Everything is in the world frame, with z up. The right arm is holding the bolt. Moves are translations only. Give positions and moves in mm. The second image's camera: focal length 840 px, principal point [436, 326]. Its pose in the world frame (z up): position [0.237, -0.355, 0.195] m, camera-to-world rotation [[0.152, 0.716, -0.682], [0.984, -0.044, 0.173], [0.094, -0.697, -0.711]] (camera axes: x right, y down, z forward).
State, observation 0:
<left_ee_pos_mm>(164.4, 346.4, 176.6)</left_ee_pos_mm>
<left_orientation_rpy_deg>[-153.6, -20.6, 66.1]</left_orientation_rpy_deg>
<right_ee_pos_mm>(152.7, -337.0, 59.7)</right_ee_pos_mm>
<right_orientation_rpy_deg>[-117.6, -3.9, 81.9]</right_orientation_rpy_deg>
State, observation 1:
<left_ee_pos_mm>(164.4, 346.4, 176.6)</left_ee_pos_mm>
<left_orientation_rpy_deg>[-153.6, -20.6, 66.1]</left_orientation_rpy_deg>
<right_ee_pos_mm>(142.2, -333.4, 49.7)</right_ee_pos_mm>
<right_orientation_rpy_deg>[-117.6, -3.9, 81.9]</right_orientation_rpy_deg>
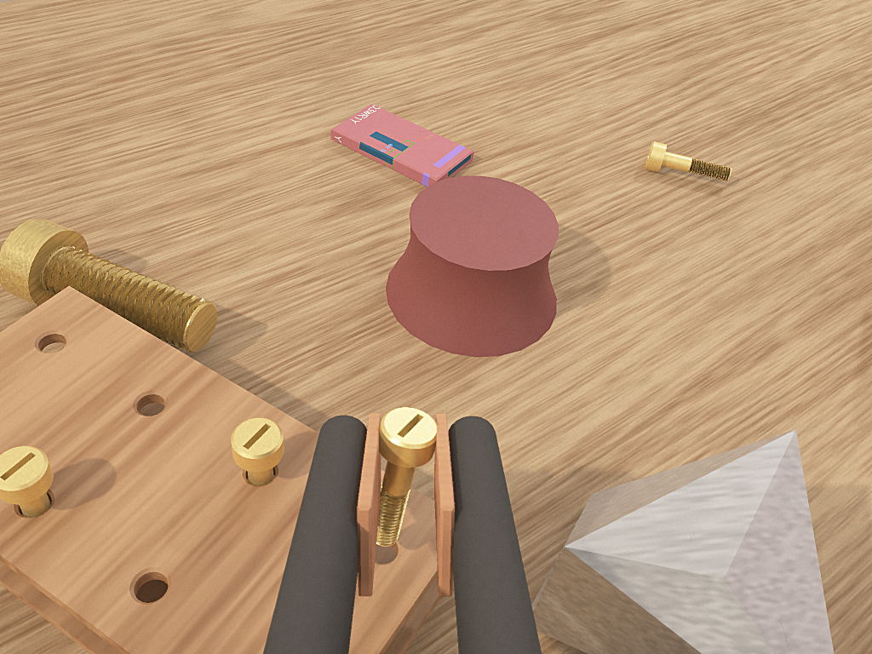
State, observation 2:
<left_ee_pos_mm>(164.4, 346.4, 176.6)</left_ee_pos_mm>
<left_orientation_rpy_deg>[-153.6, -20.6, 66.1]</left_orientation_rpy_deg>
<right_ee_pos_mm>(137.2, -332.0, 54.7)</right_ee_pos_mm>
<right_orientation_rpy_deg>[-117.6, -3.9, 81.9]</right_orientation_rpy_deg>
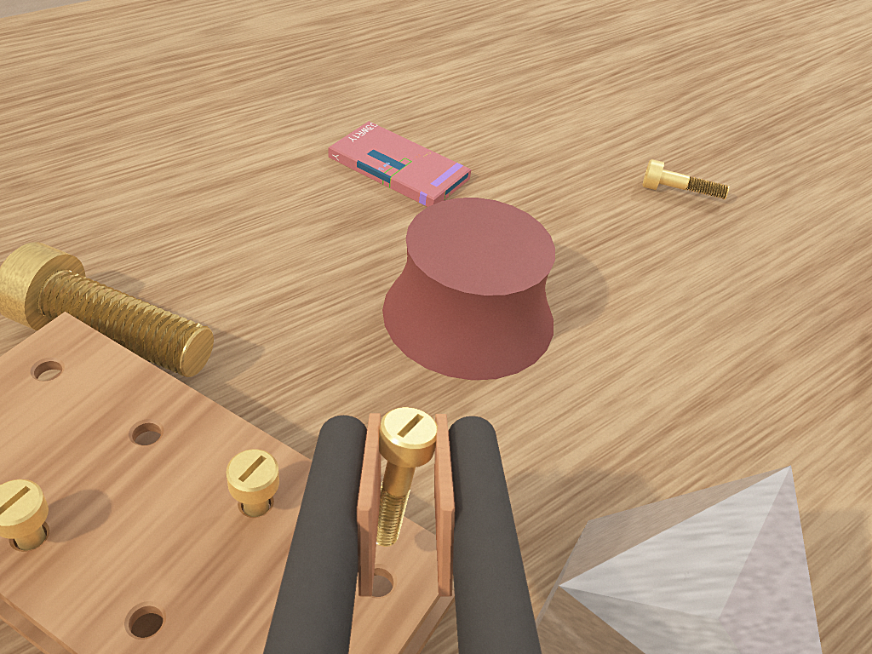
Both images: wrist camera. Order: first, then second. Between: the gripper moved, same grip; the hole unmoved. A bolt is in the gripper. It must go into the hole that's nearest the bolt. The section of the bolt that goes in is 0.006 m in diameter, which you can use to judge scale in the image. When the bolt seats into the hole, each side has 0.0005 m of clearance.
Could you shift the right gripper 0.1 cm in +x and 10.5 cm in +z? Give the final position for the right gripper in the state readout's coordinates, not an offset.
(138.2, -332.0, 159.7)

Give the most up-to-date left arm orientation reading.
[-153.6, -20.6, 66.1]
